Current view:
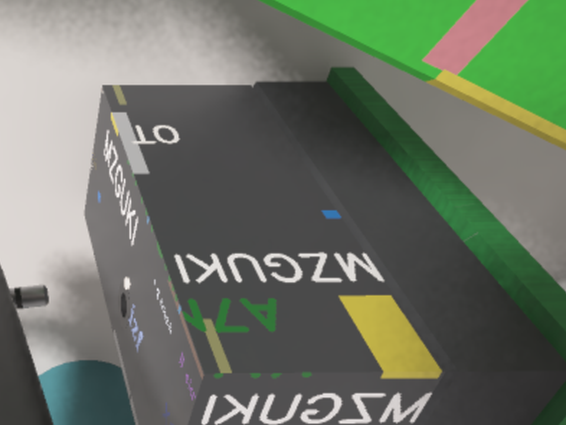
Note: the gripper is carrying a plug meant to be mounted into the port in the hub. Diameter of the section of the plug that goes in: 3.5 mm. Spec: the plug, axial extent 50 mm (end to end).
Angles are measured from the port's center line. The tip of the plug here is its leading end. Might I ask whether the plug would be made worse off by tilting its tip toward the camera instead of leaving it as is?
Yes
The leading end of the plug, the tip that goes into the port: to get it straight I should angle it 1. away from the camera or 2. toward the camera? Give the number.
1
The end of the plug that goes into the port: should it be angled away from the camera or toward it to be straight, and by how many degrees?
Away from the camera, 10°
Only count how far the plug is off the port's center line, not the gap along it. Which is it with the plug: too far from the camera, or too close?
Too close to the camera, 2.4 mm.
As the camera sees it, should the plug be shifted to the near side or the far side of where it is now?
the far side
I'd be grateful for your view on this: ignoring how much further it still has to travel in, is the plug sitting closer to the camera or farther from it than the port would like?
closer
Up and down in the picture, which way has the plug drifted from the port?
Up
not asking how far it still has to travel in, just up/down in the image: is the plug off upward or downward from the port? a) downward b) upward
b
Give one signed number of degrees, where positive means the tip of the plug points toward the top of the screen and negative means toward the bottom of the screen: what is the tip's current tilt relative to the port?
6
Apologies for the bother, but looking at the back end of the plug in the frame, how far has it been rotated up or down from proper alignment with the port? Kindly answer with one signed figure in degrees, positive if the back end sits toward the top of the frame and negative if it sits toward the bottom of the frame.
-6°
